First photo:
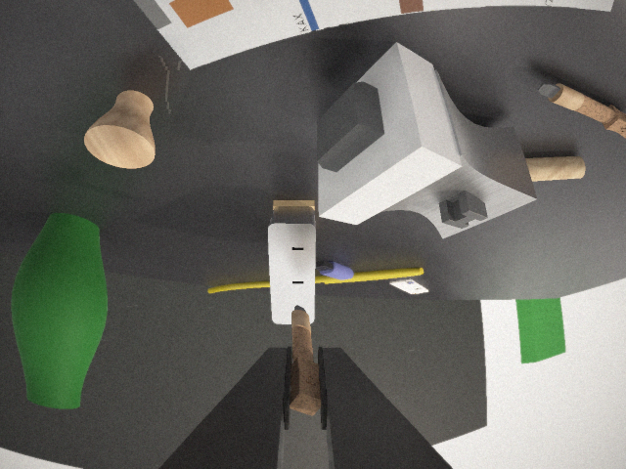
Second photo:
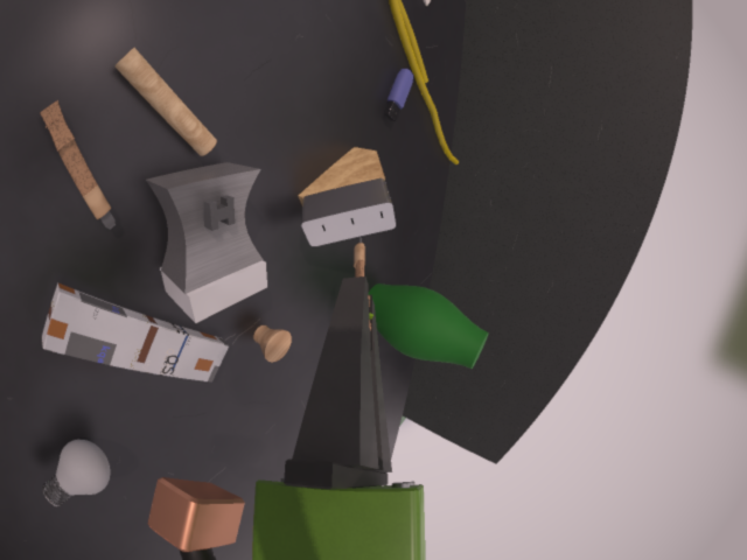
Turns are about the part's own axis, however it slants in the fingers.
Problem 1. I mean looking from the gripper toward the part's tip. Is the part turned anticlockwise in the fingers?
no
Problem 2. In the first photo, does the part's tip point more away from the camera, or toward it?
away
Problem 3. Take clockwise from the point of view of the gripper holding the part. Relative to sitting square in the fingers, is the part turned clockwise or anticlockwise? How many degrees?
clockwise, 29 degrees
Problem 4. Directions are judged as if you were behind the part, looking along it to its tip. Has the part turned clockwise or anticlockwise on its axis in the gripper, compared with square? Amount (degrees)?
clockwise, 29 degrees
